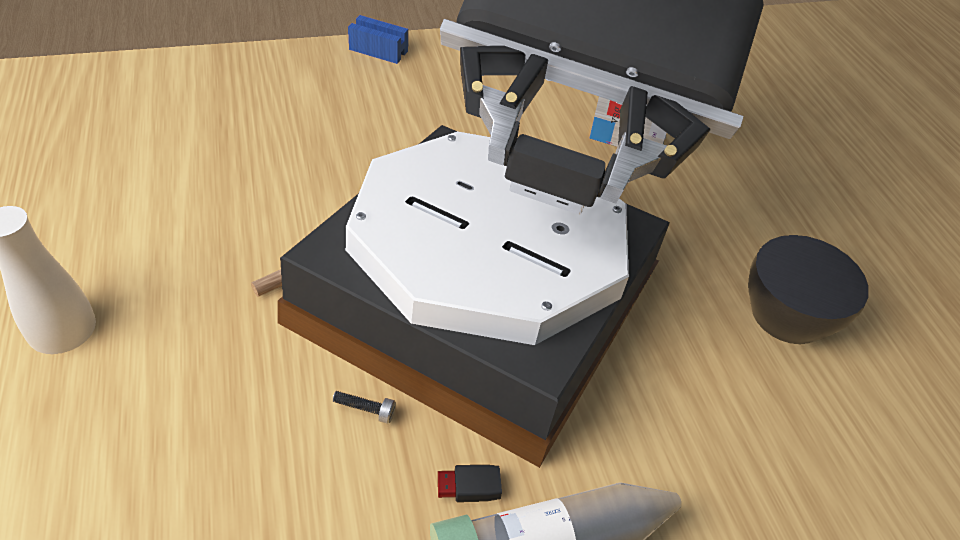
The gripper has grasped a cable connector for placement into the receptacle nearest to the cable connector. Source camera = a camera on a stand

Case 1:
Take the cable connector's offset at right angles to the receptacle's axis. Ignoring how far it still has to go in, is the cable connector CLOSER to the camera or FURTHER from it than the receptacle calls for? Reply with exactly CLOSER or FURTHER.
FURTHER
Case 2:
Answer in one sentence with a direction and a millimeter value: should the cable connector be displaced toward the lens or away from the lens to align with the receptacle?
It should be displaced 2.9 mm toward the lens.
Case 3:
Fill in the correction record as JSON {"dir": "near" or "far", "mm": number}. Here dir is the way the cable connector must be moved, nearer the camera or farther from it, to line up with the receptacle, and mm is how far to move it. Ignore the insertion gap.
{"dir": "near", "mm": 2.9}
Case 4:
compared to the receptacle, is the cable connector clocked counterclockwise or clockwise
counterclockwise
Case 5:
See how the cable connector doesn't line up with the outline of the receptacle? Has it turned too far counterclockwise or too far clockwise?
counterclockwise
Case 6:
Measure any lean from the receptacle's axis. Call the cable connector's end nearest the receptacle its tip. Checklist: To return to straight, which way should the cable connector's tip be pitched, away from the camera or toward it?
The tip should be pitched 14.7° toward the camera.
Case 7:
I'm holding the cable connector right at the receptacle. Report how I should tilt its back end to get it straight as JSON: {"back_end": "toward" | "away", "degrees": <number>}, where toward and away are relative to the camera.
{"back_end": "away", "degrees": 14.7}
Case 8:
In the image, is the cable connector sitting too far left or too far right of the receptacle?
Left
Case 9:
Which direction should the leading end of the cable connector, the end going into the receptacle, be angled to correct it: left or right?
right
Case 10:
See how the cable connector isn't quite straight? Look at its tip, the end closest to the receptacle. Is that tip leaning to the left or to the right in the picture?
Left
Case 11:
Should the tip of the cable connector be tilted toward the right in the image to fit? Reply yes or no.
yes
